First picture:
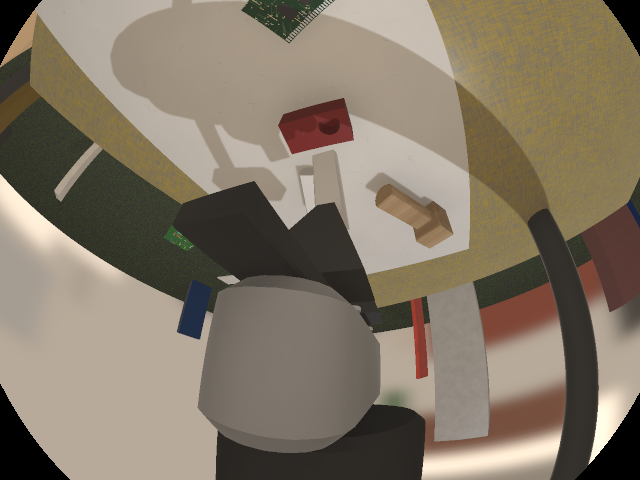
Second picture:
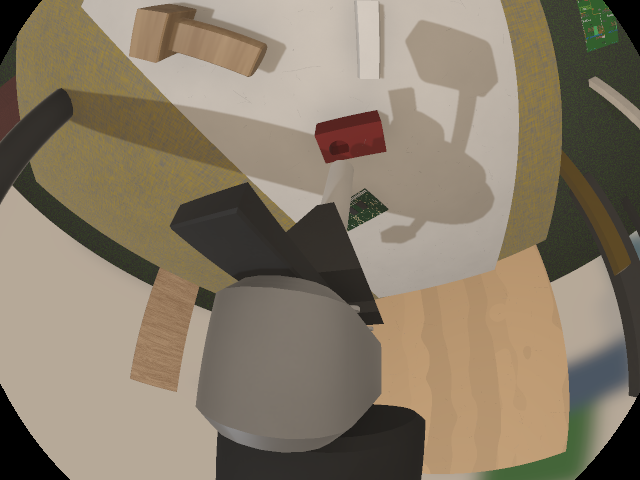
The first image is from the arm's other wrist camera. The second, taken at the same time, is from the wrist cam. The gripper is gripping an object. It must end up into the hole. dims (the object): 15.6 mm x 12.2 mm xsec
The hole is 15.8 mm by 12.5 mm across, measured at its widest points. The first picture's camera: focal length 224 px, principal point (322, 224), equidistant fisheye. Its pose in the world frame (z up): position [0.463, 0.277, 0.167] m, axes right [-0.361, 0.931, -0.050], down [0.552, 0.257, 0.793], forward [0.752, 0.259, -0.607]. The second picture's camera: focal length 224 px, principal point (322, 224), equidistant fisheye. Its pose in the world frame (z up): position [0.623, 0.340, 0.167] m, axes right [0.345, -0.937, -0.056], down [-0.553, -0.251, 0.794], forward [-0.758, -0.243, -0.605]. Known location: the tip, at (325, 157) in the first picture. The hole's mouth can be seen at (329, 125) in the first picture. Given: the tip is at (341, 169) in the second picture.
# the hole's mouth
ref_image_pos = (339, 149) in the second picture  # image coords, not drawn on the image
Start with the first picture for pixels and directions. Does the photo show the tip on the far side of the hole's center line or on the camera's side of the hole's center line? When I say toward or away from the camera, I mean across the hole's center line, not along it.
Far side
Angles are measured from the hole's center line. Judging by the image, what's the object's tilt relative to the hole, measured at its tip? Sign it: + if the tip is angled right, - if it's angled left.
-6.5°
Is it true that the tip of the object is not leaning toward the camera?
No
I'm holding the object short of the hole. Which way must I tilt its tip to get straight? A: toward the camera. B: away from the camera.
B
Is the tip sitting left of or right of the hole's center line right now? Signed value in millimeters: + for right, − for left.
-1.3
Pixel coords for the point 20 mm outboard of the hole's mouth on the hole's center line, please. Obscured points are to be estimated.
(328, 139)
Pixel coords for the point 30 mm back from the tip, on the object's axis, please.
(328, 193)
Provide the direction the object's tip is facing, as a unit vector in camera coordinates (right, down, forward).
[-0.06, -0.83, 0.55]
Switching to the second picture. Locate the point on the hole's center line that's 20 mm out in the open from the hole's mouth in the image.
(339, 164)
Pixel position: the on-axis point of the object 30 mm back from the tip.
(336, 200)
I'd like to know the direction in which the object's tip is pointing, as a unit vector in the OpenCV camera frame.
[0.17, -0.74, 0.65]
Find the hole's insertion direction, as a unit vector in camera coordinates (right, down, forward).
[0.06, -0.79, 0.60]
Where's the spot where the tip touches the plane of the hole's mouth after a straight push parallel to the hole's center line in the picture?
(341, 143)
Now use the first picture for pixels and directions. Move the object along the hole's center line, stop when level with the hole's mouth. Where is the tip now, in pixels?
(326, 132)
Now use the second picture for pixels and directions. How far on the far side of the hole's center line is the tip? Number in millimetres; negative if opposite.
-5.5
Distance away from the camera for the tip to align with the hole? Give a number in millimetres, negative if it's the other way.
5.5
